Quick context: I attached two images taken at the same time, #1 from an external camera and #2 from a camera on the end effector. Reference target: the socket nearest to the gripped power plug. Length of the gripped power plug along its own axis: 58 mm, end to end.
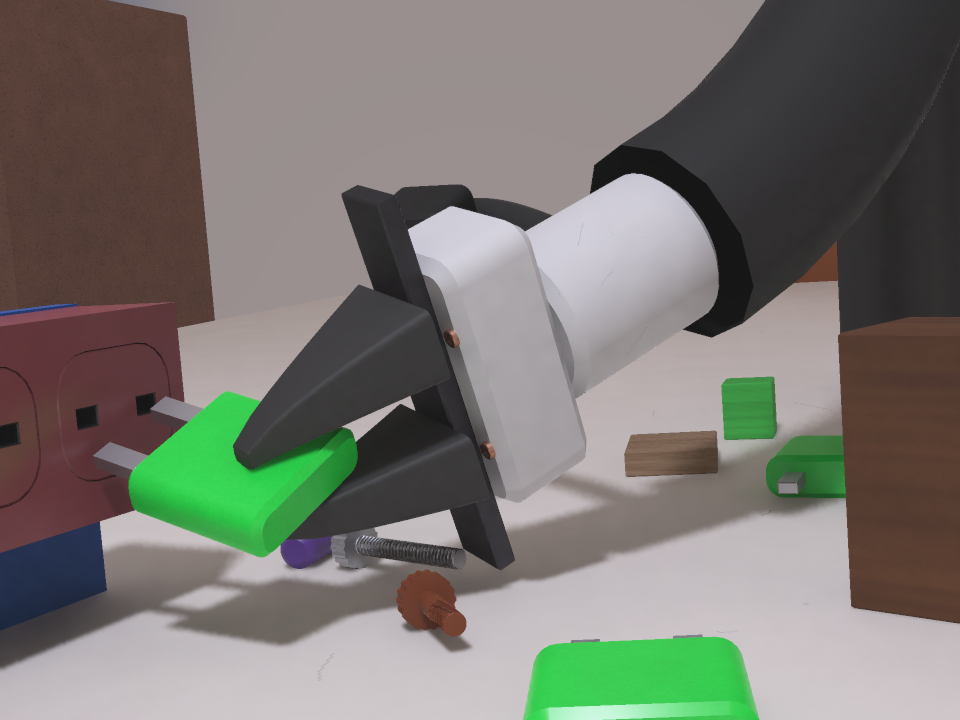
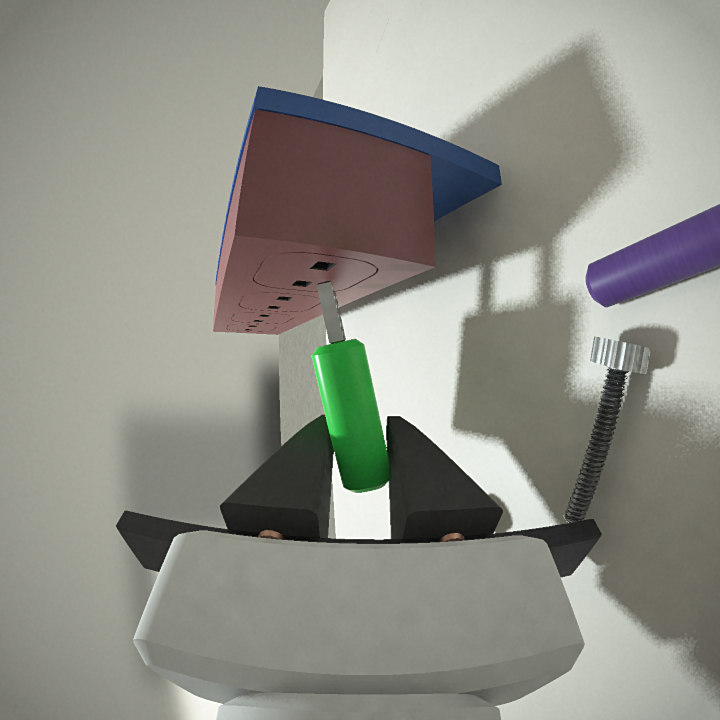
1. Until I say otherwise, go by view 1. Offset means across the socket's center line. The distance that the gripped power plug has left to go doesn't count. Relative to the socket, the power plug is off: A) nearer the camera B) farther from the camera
B
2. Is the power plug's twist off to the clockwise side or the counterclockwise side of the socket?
counterclockwise
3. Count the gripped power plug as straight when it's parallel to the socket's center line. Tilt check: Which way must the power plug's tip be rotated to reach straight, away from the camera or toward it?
The tip must be rotated 3° away from the camera.
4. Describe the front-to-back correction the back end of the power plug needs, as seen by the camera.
Leaning toward the camera
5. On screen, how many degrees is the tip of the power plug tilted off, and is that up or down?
14°, up
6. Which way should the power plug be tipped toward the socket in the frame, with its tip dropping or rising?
dropping
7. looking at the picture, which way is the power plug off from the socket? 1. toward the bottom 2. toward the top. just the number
1
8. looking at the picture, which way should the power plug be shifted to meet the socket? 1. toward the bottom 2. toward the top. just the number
2
